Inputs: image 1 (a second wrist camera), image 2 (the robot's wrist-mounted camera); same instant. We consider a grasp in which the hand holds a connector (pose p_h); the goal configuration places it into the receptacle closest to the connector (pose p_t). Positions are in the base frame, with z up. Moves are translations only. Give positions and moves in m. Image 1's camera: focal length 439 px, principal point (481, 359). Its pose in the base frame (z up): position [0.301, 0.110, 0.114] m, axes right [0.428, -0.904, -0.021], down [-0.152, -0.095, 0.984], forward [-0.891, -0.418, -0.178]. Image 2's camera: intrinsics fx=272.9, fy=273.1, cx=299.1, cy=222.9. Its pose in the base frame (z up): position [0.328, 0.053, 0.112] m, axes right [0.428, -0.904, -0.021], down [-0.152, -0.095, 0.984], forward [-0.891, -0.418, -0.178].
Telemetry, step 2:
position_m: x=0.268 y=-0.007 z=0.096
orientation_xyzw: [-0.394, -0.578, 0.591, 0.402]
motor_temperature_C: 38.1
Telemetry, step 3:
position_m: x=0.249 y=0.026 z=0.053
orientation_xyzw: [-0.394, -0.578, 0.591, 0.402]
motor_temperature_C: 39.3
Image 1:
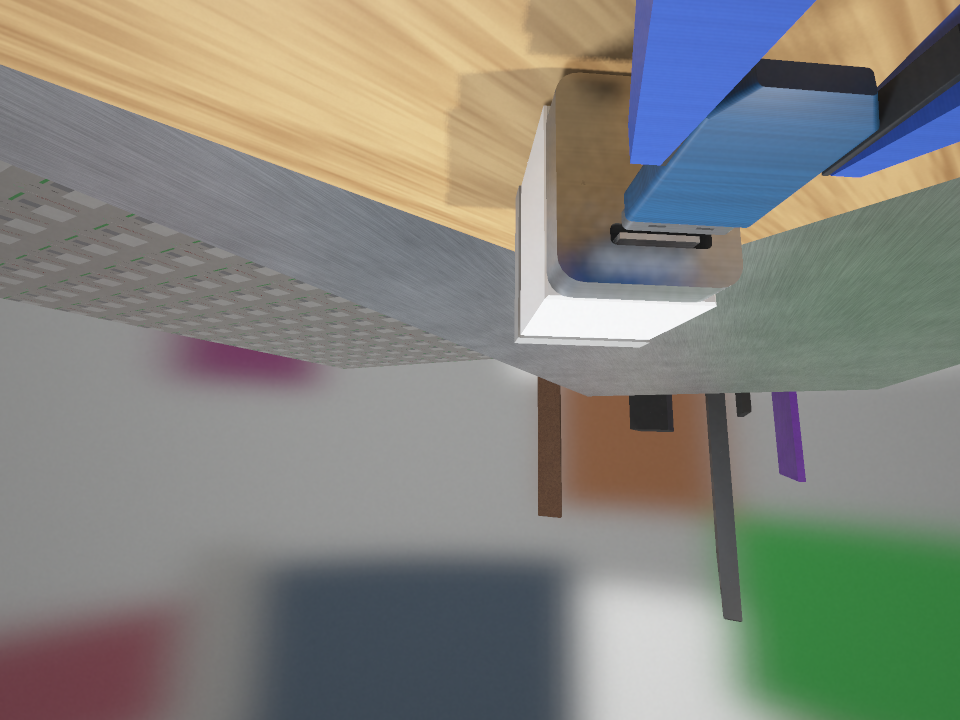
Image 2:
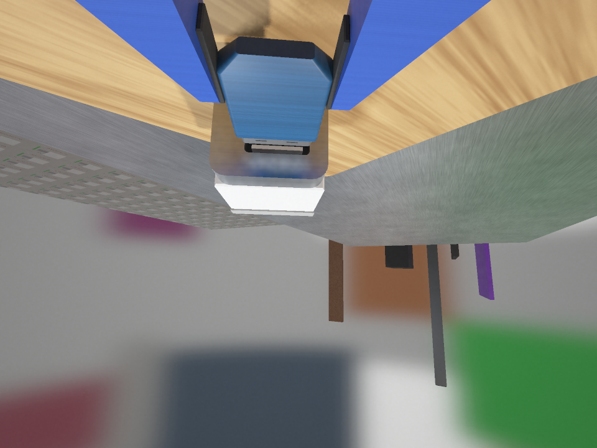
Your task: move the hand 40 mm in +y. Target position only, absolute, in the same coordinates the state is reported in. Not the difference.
x=0.249 y=0.066 z=0.053
